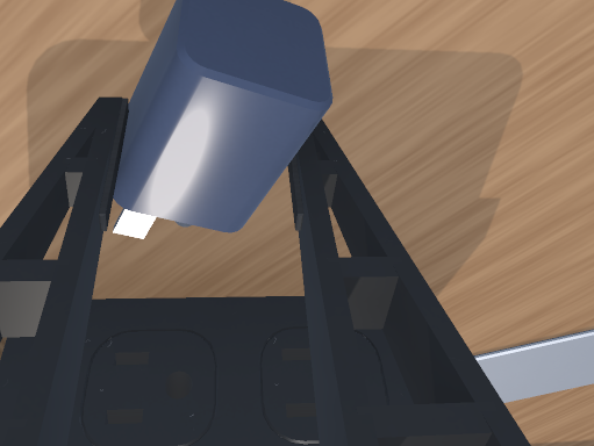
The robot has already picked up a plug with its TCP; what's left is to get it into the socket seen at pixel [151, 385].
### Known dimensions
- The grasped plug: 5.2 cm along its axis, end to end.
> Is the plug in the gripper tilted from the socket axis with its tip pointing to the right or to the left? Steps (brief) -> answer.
Tip at (156, 212)
50 mm back along its center line: (253, 43)
If it were straight, that would be at (151, 8)
The difference has a component of 99.3 px to the right
At about 6.03 px/mm, that's 99.3 / 6.03 = 16.5 mm
Its tail end leans asin(16.5 / 50) = 19° that way, so its tip points to the left
Final answer: Left
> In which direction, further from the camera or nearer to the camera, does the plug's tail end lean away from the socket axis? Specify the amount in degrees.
Nearer, 8 degrees
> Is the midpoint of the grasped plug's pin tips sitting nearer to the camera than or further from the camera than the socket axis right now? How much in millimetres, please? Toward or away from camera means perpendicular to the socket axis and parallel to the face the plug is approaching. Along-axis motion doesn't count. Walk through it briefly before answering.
Tip at (156, 212), socket at (151, 385)
Gap along the axis ≈ 38.4 mm
Pushed straight in, it lands at (159, 320)
Its miss has a component of 64.0 px further from the camera
Scale that way ≈ 4.1 px/mm
Offset = 64.0 / 4.1 = 15.6 mm
Final answer: Further, 15.6 mm
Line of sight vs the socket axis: 28 degrees
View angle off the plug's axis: 38 degrees
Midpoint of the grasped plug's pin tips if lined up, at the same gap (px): (147, 277)
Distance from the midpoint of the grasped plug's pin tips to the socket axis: 15.7 mm
